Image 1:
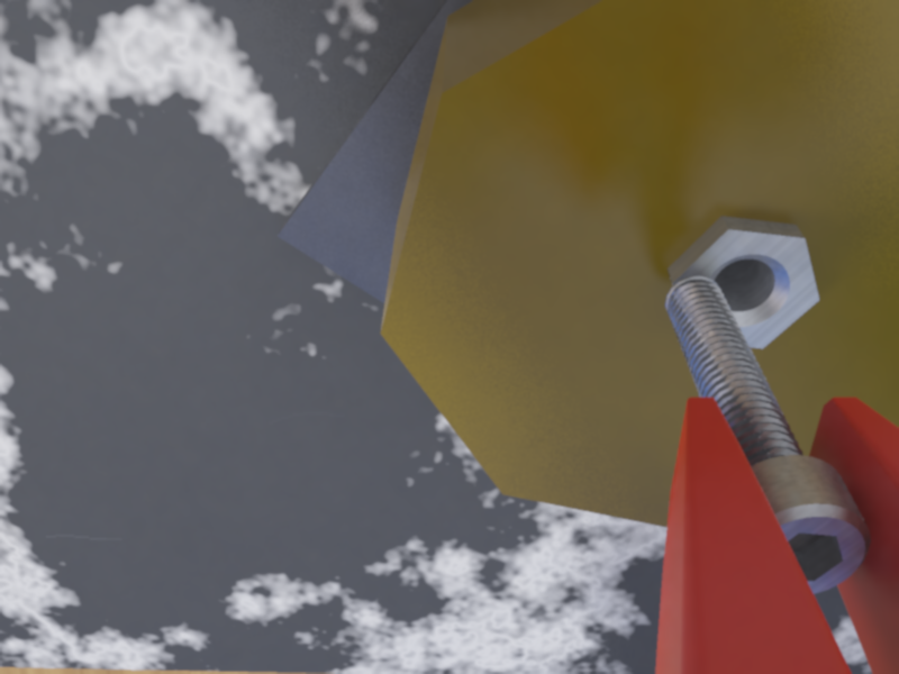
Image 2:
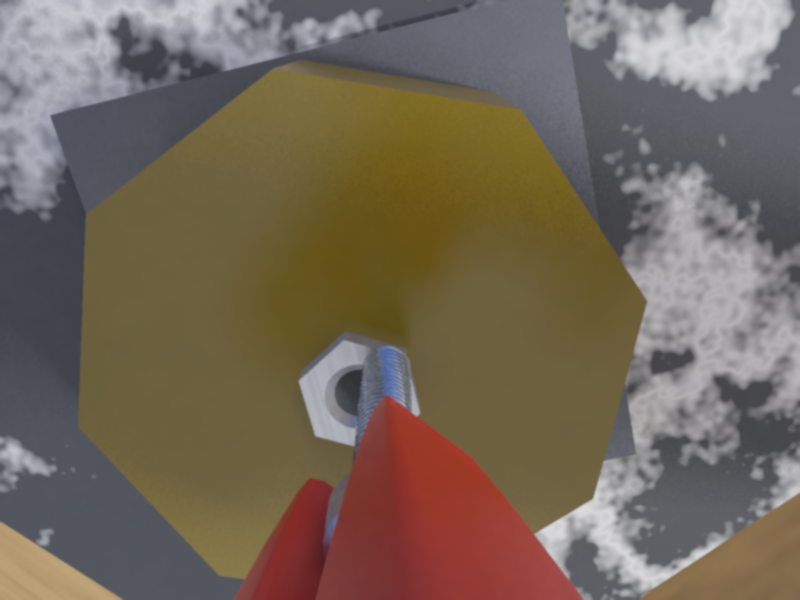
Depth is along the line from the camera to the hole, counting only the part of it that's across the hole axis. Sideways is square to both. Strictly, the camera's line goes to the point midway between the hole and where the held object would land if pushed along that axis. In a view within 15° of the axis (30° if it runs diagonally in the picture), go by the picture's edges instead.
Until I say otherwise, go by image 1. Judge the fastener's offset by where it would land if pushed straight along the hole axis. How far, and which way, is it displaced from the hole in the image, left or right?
9 mm left
